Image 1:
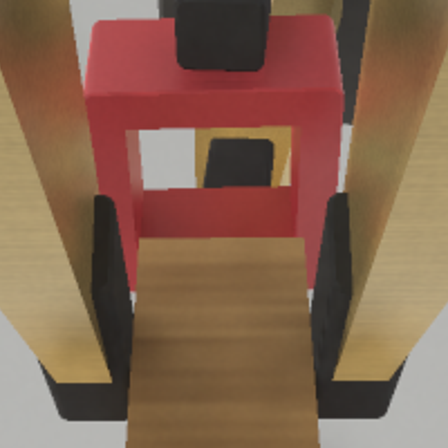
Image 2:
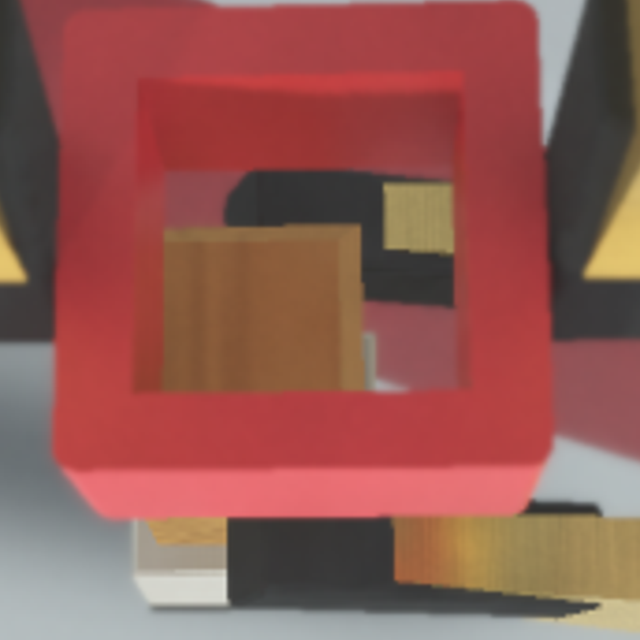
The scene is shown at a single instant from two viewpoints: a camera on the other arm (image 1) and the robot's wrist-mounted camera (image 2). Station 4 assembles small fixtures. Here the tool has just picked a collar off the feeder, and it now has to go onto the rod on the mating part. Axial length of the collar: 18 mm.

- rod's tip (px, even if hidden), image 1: (221, 287)
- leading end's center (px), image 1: (214, 200)
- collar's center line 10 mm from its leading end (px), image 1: (214, 157)
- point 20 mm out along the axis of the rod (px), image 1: (221, 193)
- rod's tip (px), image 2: (240, 336)
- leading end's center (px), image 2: (308, 306)
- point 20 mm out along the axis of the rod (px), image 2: (231, 263)
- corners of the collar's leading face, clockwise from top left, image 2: (100, 110), (517, 101), (530, 515), (91, 519)
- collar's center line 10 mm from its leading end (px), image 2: (304, 267)
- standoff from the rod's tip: 11 mm
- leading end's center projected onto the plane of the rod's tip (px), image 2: (308, 345)
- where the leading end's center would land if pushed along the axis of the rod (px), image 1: (214, 255)
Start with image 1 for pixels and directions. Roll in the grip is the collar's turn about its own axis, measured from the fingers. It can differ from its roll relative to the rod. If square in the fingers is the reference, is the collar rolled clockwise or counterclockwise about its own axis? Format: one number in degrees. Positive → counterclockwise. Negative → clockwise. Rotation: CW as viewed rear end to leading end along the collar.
0
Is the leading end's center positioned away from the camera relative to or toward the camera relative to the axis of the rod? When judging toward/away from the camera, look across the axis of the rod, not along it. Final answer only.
toward
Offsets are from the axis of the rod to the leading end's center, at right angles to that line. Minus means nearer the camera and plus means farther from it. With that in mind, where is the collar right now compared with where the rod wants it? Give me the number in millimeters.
-6 mm
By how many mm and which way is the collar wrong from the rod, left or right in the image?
1 mm left
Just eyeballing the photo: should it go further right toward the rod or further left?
It should go further right.
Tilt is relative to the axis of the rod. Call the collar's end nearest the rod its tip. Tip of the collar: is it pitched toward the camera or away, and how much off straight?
Toward, 2°
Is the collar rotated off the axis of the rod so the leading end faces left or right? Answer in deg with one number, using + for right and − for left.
0
